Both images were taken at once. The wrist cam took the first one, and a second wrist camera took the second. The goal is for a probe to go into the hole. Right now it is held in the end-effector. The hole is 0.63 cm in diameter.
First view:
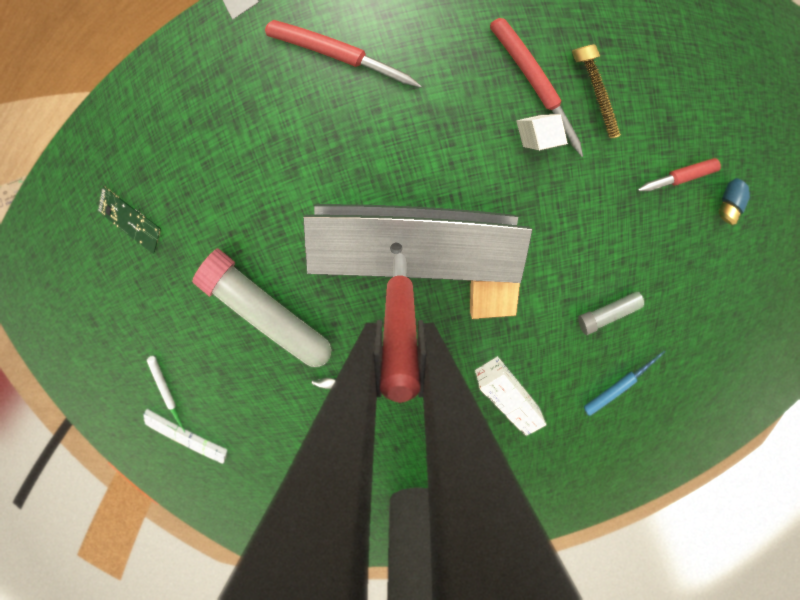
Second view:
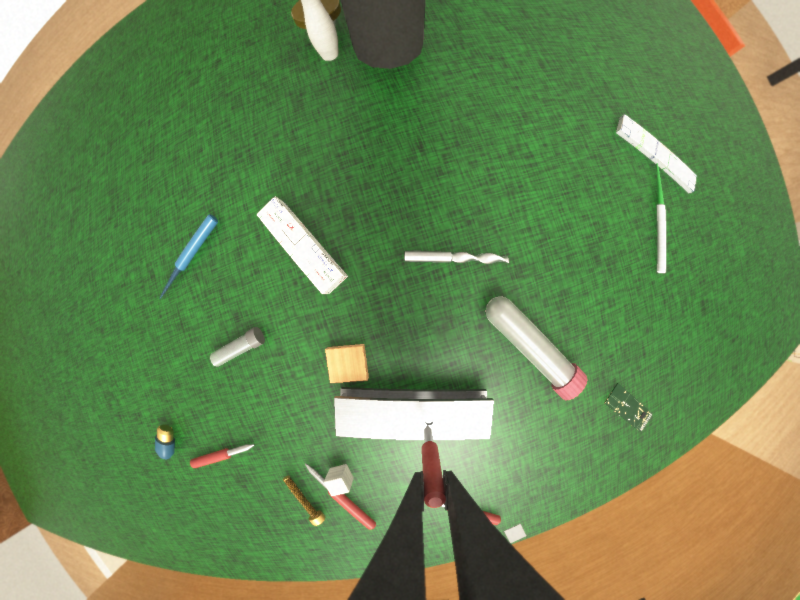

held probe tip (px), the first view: (399, 253)
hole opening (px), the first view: (396, 248)
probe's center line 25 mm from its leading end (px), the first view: (399, 275)
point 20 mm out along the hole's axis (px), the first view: (395, 264)
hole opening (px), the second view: (429, 421)
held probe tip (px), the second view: (427, 425)
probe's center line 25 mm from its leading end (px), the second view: (428, 440)
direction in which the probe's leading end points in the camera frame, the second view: [0.04, -0.03, 1.00]
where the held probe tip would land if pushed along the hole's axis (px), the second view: (426, 422)
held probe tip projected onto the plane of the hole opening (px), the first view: (399, 248)

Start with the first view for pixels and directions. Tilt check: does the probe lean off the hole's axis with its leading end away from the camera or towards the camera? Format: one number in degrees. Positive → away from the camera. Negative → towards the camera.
0

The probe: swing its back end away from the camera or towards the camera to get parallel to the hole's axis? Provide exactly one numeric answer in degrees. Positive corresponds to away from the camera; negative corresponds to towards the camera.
0
